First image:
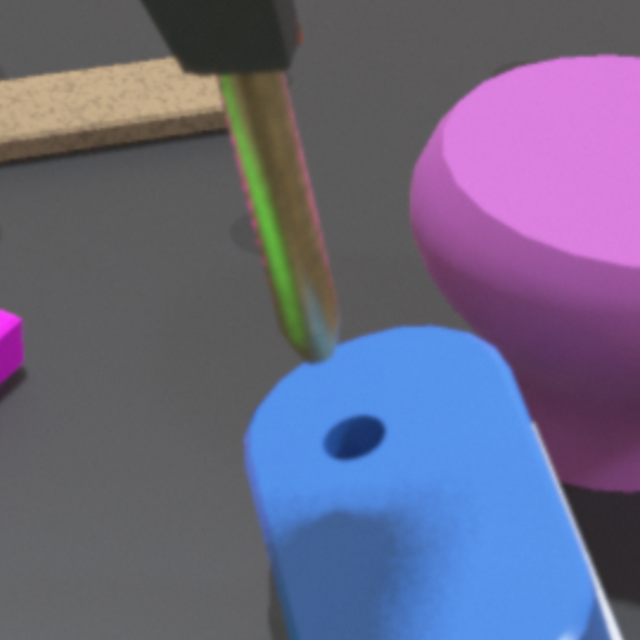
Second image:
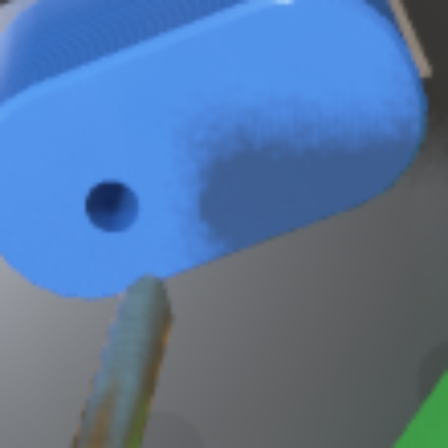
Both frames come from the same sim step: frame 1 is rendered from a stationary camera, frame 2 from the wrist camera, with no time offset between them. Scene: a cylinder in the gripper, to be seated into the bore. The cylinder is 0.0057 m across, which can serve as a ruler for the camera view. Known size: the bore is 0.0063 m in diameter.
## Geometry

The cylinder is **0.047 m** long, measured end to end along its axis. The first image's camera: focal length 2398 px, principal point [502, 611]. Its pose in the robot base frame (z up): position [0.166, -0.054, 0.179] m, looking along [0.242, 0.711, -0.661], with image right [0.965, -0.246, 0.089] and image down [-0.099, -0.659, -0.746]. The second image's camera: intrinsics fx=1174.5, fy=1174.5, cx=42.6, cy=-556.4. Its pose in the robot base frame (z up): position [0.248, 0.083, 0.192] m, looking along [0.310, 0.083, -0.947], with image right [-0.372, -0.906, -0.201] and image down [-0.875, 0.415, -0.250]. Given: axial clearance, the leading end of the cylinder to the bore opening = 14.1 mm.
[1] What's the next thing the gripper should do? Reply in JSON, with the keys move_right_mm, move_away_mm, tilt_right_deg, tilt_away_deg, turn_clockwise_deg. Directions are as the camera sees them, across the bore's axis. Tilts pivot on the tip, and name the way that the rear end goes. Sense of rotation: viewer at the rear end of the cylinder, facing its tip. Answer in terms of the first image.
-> {"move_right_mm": 0.3, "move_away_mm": 4.6, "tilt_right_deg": -7, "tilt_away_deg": -11, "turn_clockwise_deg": 0}
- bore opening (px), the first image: [354, 437]
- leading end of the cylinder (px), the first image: [318, 356]
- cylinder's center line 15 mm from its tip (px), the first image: [281, 204]
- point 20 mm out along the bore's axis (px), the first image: [290, 277]
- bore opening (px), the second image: [112, 206]
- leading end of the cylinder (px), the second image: [152, 287]
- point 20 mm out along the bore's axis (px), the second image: [110, 349]
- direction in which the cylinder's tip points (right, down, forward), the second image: [0.30, -0.03, 0.95]
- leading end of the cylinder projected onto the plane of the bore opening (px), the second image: [148, 193]
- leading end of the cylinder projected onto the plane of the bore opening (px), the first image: [362, 467]
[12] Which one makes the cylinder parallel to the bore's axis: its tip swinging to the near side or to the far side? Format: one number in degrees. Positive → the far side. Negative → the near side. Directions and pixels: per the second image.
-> -2
